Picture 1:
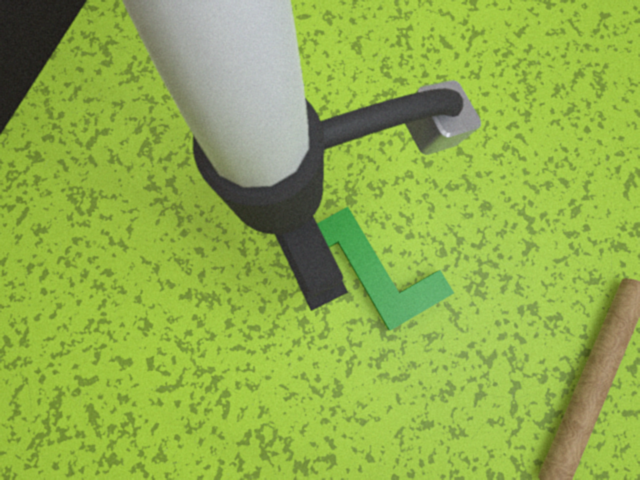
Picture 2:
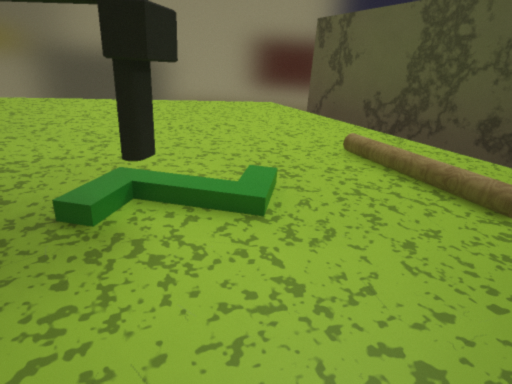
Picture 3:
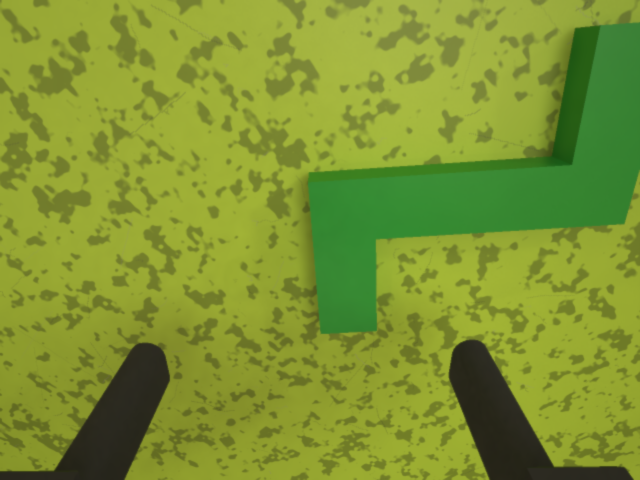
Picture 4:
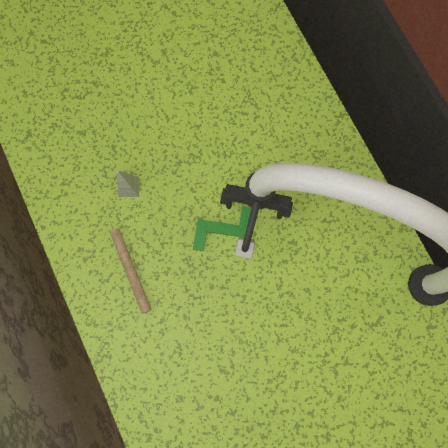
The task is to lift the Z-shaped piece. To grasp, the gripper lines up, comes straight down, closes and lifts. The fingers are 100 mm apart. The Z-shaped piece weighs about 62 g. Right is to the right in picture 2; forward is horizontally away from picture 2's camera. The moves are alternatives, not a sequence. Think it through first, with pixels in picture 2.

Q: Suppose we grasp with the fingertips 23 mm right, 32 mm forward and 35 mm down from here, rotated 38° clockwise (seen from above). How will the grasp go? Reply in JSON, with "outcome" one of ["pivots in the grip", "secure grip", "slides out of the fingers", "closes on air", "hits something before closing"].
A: Open fingertips: [100, 165] and [146, 210]
Their height above the table: 9 mm
Way in: clear.
The fingers overlap it by 5 mm from their tips.
Width at the pads: 44 mm
Once gripped, the pads press on it about 30° from head-on.
Weight: about 62 g
Center of mass: [186, 189], 47 mm horizontally from the middle of where it's gripped
The pads can hold that.
Answer: {"outcome": "secure grip"}

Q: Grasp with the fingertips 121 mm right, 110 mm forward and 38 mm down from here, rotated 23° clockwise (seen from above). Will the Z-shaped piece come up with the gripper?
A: Open fingertips: [218, 153] and [303, 177]
Their height above the table: 6 mm
Way in: clear.
Between the pads: nothing. They close 5 mm to the side of it.
Answer: No.

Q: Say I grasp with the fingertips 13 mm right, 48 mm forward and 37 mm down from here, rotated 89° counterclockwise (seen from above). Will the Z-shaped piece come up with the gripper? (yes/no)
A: Open fingertips: [62, 203] and [152, 161]
Their height above the table: 7 mm
Way in: a finger hits the Z-shaped piece at [64, 201].
Answer: no

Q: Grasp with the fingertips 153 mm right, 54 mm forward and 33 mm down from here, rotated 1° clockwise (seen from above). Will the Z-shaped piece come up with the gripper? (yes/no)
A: Open fingertips: [236, 173] and [363, 192]
Their height above the table: 10 mm
Way in: clear.
The fingers overlap it by 3 mm from their tips.
Width at the pads: 25 mm
Once gripped, the pads press on it about 5° from head-on.
Weight: about 62 g
Center of mass: [186, 189], 60 mm horizontally from the middle of where it's gripped
The pads can hold that.
Answer: yes

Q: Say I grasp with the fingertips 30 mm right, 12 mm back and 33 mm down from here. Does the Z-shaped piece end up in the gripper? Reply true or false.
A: Open fingertips: [29, 195] and [180, 221]
Their height above the table: 11 mm
Way in: clear.
The fingers overlap it by 3 mm from their tips.
Width at the pads: 25 mm
Once gripped, the pads press on it about 5° from head-on.
Weight: about 62 g
Center of mass: [186, 189], 68 mm horizontally from the middle of where it's gripped
The pads can hold that.
Answer: true

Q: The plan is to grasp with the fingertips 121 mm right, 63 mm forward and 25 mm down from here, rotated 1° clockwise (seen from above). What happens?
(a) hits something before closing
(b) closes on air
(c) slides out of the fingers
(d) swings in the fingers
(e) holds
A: Open fingertips: [200, 157] and [321, 174]
Their height above the table: 19 mm
Way in: clear.
Between the pads: nothing. They close 5 mm short of it.
Answer: b
